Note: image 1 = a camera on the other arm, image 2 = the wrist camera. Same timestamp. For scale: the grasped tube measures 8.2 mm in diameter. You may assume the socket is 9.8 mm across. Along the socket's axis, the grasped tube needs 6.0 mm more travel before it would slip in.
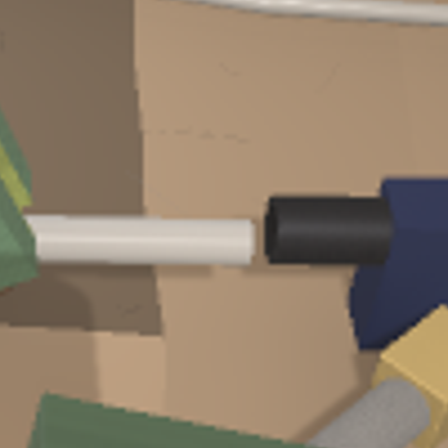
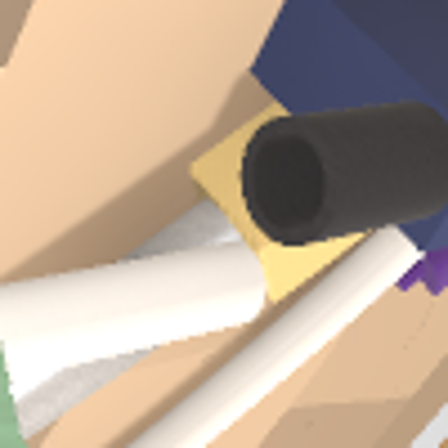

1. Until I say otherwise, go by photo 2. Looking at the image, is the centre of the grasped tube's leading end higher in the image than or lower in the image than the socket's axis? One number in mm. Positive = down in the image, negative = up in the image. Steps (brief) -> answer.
Tip at (235, 282), socket at (287, 181)
Gap along the axis ≈ 6.0 mm
Pushed straight in, it lands at (275, 273)
Its miss has a component of 87.3 px down in the image
Scale that way ≈ 9.99 px/mm
Offset = 87.3 / 9.99 = 8.7 mm
=> 8.7
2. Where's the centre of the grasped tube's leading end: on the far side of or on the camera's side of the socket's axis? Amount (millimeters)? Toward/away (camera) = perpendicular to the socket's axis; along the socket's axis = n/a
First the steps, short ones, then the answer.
Photo 2: tip at (235, 282), socket at (287, 181)
Photo 1: tip at (248, 243), socket at (271, 229)
Let g be the gap along the axis, d the offset away from photo 2's camera, and s the offset downward in photo 2
s ≈ 8.7 mm
In photo 2 it looks 6.6 mm out along the axis: 0.67 g + 0.75 d - 0.03 s = 6.6
In photo 1 it looks 3.9 mm out along the axis: 0.98 g - 0.03 d - 0.21 s = 3.9
Solving: g = 6.0 mm, d = 3.8 mm
=> Far side, 3.8 mm
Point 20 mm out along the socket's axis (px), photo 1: (165, 227)
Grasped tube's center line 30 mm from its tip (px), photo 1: (83, 239)
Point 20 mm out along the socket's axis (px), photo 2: (142, 205)
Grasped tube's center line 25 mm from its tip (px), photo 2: (38, 325)
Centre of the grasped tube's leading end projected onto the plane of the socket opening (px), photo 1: (281, 243)
